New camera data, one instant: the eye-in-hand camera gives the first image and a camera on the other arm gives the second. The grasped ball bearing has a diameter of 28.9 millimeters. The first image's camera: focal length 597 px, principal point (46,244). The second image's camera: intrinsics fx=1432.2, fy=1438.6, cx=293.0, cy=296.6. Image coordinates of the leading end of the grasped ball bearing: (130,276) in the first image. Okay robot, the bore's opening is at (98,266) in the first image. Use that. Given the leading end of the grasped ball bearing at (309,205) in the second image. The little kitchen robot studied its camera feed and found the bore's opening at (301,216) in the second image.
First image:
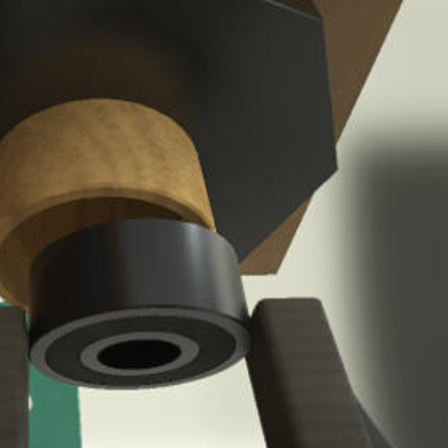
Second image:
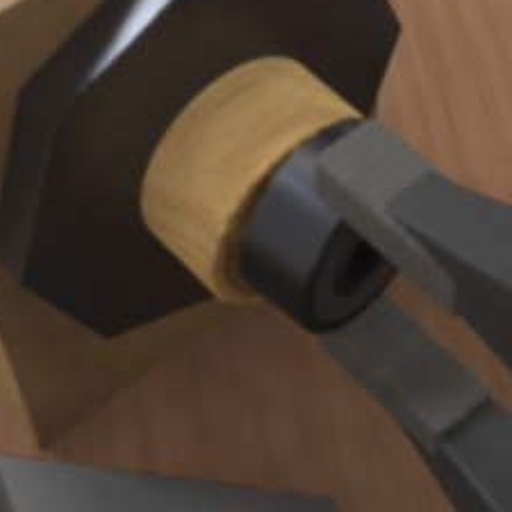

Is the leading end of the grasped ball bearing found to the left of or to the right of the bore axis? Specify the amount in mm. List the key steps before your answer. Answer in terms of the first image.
Leading end at (130,276), bore at (98,266)
Gap along the axis ≈ 1.8 mm
Pushed straight in, it lands at (129,266)
Its miss has a component of 30.5 px to the right
Scale that way ≈ 7.09 px/mm
Offset = 30.5 / 7.09 = 4.3 mm
So: right, 4.3 mm
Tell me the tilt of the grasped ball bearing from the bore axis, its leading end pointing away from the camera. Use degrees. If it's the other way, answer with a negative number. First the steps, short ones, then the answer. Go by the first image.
If it were straight, the grasped ball bearing would be seen about 55° from end-on
It's seen about 62° from end-on
Its rear end leans 62 - 55 = 7° further from the camera, so its leading end points nearer to the camera
So: -7
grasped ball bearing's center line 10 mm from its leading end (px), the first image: (137,343)
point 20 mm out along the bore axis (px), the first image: (110,400)
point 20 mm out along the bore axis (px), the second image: (395,302)
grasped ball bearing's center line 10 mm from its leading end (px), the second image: (362,243)
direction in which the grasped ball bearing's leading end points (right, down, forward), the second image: [-0.74, -0.55, 0.39]
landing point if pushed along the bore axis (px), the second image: (300,198)
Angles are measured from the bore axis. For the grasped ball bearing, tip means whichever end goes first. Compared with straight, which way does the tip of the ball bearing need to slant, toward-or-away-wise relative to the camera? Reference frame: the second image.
Away from the camera
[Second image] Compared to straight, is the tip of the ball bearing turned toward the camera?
Yes
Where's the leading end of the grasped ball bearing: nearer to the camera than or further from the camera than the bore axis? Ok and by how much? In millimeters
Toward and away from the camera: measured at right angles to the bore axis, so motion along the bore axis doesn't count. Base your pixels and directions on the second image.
nearer, 3.9 mm
